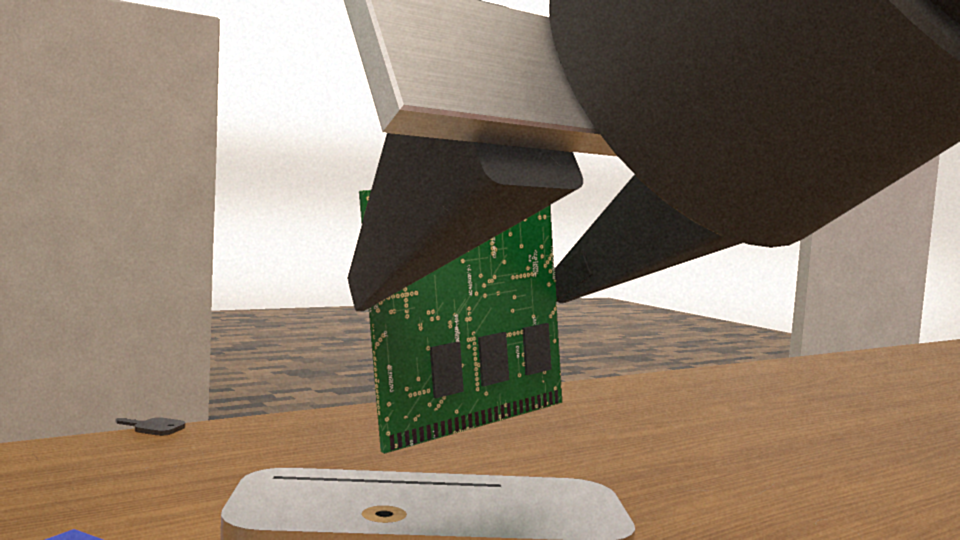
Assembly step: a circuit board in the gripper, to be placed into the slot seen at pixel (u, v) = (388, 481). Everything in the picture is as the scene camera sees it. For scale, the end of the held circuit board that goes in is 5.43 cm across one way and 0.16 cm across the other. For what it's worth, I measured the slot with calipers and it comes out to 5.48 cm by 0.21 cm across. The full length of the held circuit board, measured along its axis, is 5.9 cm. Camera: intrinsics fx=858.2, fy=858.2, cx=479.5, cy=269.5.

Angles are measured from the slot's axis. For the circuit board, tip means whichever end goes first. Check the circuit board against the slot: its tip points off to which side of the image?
Right
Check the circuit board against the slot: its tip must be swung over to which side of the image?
Left
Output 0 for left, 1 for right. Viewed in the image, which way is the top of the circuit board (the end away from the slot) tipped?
0
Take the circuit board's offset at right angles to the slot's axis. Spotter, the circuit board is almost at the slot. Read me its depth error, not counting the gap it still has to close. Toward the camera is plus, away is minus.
-4.0 mm
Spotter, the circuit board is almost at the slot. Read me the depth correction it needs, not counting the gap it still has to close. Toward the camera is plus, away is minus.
+4.0 mm
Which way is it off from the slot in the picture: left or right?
Right
